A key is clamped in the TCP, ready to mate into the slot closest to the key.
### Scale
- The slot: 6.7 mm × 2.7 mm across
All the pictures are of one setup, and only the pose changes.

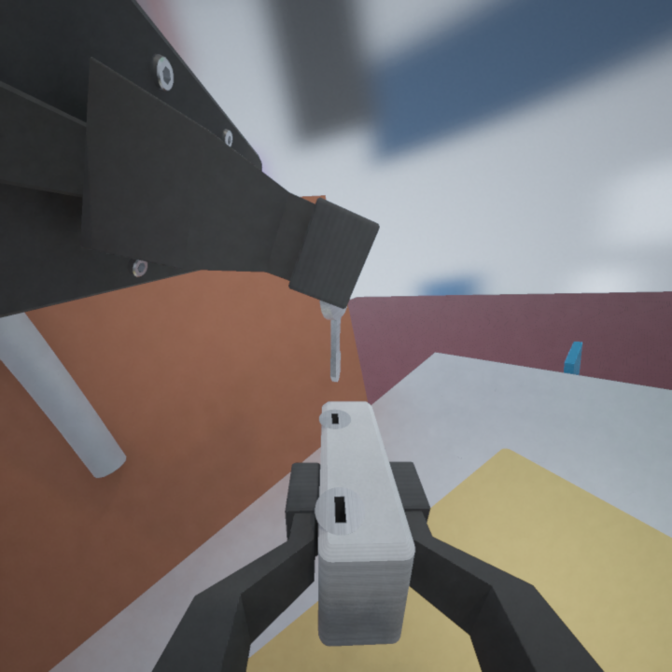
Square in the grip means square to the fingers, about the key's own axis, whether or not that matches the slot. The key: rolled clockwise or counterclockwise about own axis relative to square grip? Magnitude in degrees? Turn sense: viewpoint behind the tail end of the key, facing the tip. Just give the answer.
Clockwise, 19°
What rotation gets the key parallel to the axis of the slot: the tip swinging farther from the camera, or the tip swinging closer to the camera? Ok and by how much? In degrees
Closer, 2°
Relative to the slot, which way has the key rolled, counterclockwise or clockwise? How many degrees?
Clockwise, 19°
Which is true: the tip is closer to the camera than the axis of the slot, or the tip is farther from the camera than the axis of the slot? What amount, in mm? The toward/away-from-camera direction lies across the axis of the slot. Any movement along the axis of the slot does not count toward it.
Farther, 3.2 mm
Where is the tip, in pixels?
(335, 380)
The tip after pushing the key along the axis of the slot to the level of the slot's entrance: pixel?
(334, 413)
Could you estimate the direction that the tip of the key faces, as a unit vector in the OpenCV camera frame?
[-0.02, 0.94, 0.34]
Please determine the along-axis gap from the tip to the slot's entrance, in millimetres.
14.3 mm

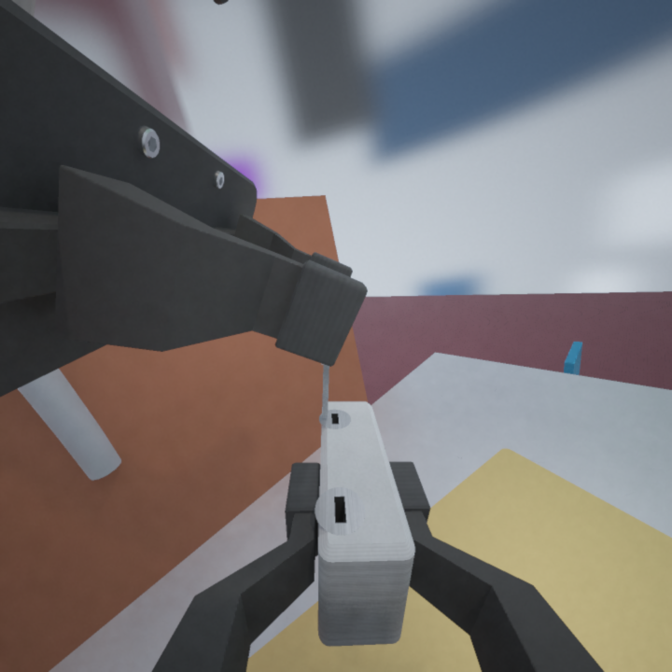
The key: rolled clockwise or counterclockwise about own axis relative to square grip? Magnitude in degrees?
0°
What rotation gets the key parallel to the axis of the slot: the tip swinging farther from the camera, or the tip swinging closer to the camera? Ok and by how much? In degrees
Closer, 4°
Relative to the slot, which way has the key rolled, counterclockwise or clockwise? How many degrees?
0°
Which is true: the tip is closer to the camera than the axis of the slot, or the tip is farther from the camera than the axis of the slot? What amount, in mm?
Farther, 0.1 mm
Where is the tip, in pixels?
(324, 416)
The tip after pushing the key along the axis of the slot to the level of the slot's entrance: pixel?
(324, 418)
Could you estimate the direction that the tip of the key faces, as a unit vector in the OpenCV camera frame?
[-0.04, 0.93, 0.36]
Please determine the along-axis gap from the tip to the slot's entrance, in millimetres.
0.9 mm

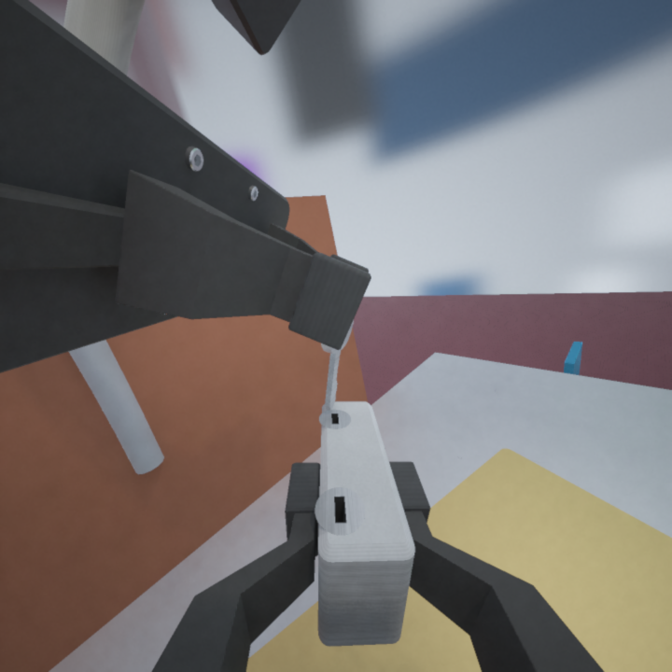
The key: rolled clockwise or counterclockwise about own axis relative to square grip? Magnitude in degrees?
Clockwise, 15°
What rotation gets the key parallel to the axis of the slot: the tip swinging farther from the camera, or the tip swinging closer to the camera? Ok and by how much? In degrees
0°
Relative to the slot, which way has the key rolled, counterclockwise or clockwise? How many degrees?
Clockwise, 23°
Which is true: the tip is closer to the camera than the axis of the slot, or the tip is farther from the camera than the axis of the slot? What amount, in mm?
Farther, 3.1 mm
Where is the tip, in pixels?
(329, 408)
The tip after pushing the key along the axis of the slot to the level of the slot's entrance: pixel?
(329, 413)
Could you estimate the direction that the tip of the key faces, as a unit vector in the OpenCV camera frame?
[-0.11, 0.95, 0.29]
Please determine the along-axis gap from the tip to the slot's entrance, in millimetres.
2.2 mm

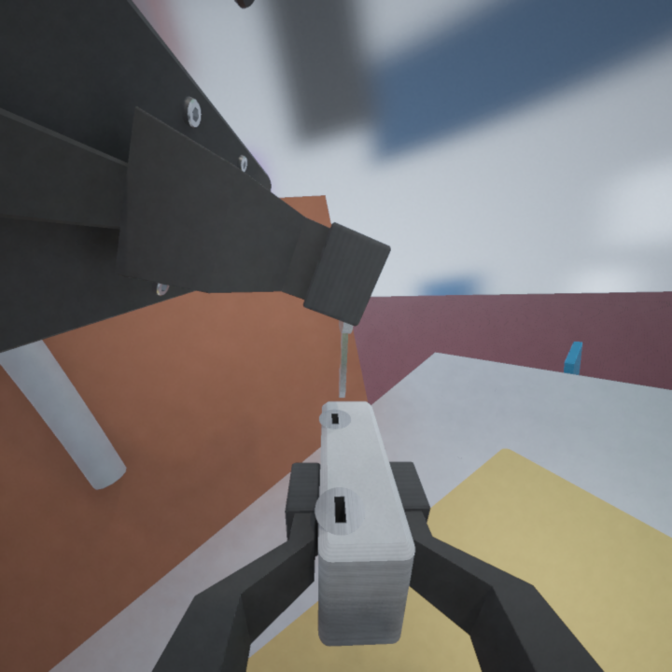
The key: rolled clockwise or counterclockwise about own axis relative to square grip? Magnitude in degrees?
Counterclockwise, 1°
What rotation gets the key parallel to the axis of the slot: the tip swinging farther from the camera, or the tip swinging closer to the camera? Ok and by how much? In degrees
Farther, 5°
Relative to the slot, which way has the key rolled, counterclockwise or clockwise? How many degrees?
Counterclockwise, 1°
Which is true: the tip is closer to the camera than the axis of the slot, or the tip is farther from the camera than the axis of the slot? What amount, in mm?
Farther, 0.4 mm
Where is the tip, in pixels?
(341, 396)
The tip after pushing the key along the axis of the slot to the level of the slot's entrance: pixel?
(340, 418)
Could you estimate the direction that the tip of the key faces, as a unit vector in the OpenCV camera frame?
[-0.04, 0.98, 0.21]
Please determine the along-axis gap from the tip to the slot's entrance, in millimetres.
9.3 mm

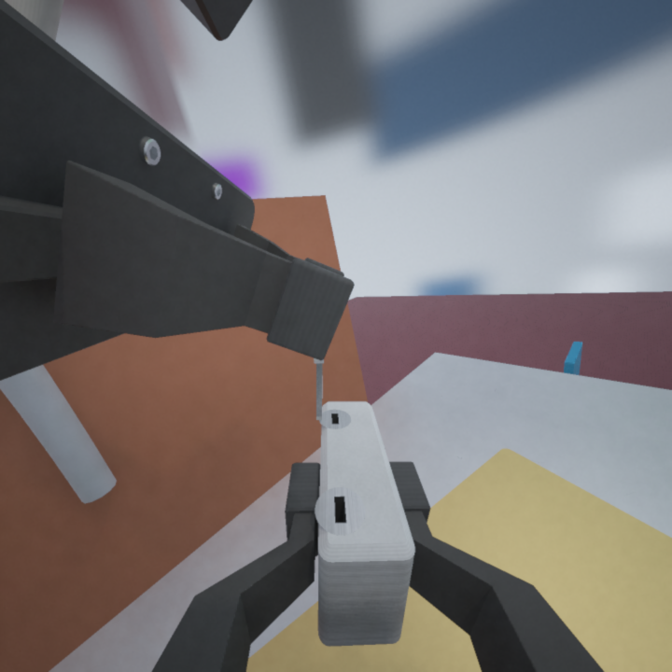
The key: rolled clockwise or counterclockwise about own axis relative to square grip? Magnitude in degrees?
0°
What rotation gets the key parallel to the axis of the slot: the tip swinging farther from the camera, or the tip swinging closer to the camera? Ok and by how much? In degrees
0°
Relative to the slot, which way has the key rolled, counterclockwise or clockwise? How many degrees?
0°
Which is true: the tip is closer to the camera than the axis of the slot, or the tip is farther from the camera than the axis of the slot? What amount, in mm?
Closer, 0.1 mm
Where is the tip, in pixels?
(319, 418)
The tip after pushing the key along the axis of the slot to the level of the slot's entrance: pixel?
(319, 418)
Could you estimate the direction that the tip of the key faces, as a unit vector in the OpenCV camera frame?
[-0.02, 0.95, 0.30]
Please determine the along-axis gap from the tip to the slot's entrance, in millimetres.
0.1 mm

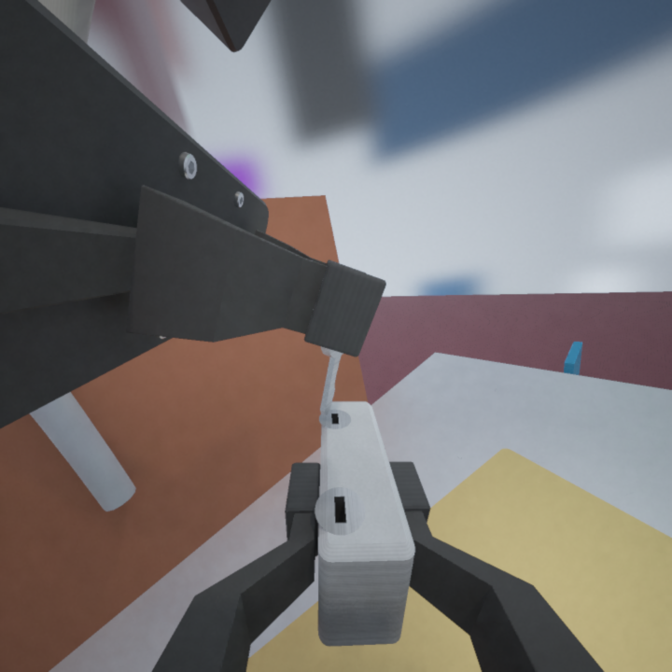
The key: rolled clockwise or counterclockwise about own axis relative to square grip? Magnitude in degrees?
Clockwise, 27°
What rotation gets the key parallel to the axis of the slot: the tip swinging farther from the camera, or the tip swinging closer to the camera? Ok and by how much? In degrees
Farther, 1°
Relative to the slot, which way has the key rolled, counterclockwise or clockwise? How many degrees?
Clockwise, 27°
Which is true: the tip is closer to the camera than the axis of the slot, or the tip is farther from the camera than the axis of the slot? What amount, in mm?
Farther, 0.7 mm
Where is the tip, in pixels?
(324, 413)
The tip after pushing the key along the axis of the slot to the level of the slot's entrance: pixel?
(324, 417)
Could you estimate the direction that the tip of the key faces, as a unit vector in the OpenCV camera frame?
[-0.18, 0.95, 0.27]
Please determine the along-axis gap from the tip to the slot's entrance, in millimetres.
1.6 mm

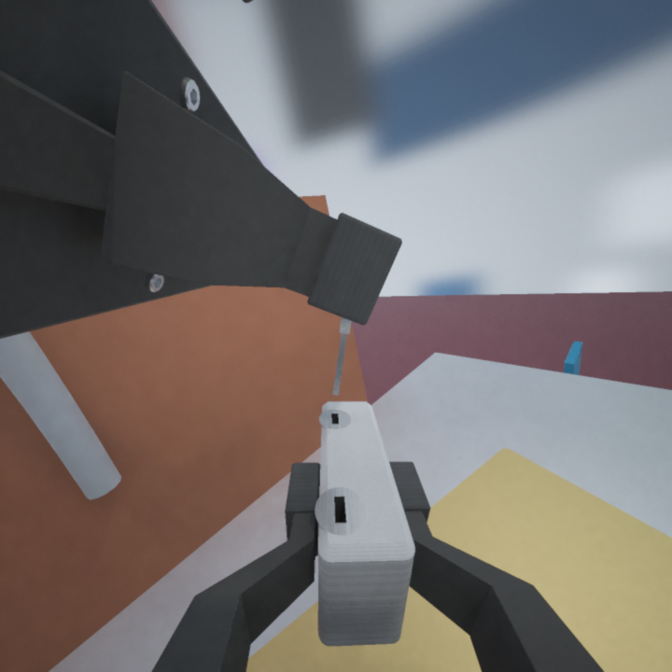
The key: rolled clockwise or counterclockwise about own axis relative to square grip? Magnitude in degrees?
Clockwise, 7°
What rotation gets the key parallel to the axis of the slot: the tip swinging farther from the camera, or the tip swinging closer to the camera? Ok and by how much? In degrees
Closer, 1°
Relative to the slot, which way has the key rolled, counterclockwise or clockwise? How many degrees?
Clockwise, 7°
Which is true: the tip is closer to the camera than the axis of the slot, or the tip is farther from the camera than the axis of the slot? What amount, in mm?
0.0 mm
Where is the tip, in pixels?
(335, 393)
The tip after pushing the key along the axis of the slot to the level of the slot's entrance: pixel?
(335, 418)
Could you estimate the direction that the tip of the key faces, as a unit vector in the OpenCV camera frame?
[-0.13, 0.94, 0.32]
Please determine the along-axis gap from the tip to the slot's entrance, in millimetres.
10.6 mm

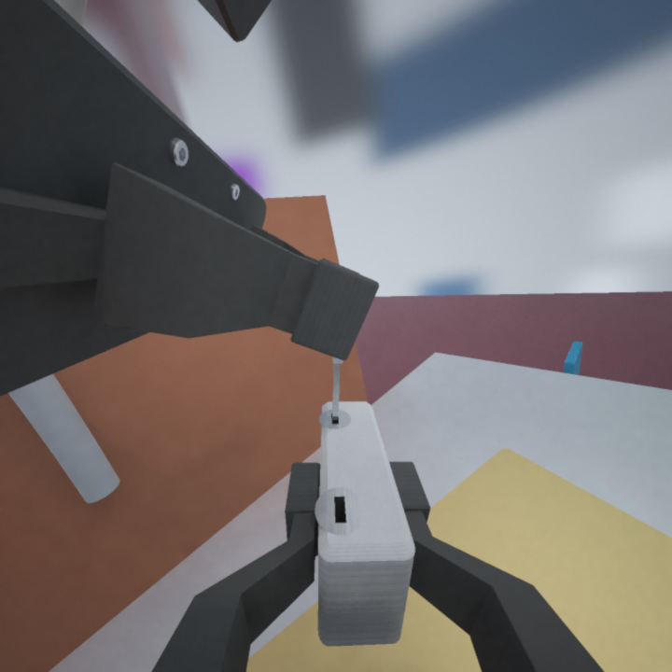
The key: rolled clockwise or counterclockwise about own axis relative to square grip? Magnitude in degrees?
0°
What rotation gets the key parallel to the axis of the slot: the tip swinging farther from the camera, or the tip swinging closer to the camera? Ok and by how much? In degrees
0°
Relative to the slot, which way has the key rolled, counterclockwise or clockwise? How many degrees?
0°
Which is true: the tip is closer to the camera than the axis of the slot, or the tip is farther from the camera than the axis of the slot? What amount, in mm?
0.0 mm
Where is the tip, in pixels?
(335, 418)
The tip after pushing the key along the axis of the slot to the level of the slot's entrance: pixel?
(335, 418)
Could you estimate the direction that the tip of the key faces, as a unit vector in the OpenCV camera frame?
[-0.02, 0.95, 0.30]
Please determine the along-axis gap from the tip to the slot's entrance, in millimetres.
0.2 mm
